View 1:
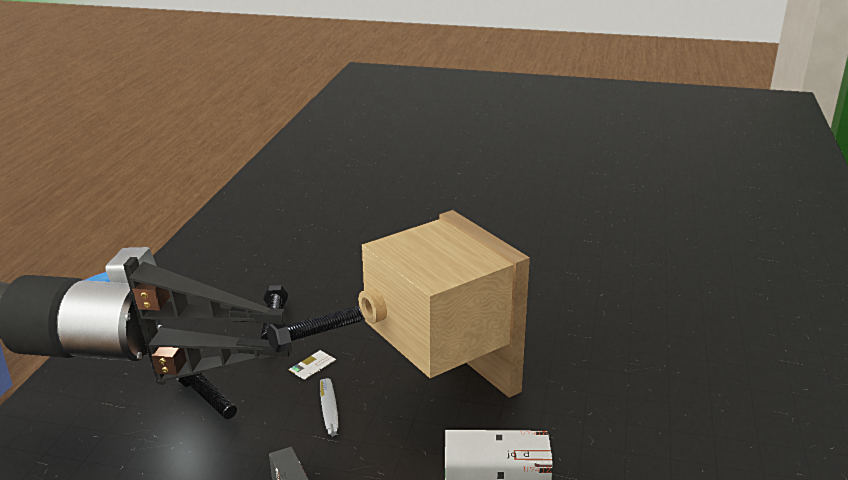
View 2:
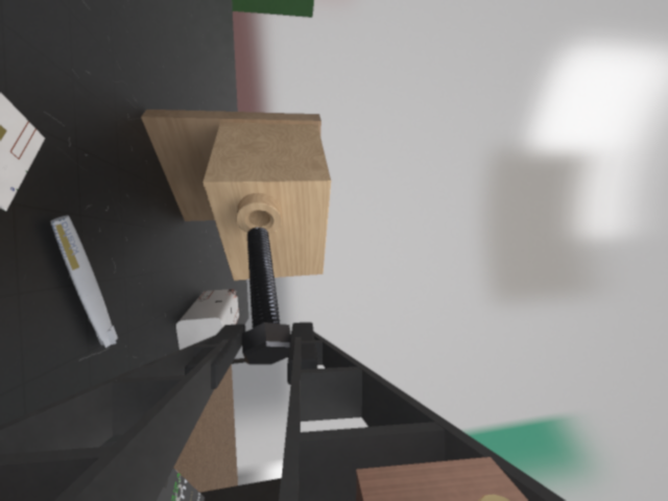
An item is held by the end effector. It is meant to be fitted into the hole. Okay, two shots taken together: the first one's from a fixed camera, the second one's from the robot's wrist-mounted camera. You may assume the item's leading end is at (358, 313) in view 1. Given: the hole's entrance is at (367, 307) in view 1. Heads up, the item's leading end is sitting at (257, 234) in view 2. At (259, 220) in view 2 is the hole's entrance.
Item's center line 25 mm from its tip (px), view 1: (328, 322)
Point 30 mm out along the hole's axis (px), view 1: (331, 321)
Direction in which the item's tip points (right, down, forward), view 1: [0.82, -0.19, 0.54]
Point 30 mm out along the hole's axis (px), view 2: (257, 261)
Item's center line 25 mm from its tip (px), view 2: (261, 269)
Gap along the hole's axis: 9 mm
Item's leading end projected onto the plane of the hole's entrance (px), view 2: (258, 223)
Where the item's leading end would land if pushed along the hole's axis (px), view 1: (368, 310)
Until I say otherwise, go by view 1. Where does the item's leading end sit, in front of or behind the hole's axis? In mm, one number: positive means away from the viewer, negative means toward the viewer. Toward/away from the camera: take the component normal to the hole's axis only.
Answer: -1
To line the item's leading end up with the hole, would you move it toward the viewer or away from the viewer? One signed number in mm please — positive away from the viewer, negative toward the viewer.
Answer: 1
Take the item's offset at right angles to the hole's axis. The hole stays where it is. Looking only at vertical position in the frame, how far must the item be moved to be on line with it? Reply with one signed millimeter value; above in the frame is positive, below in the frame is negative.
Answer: +2 mm
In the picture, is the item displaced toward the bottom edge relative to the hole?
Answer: Yes
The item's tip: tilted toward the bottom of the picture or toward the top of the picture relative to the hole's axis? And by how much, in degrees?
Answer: Down, 4°
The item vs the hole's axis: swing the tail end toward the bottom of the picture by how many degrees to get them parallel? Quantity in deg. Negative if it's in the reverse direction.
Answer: 4
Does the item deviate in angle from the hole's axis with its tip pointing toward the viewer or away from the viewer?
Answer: Away
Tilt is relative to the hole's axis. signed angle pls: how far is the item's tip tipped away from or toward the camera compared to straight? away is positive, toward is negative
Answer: +4°
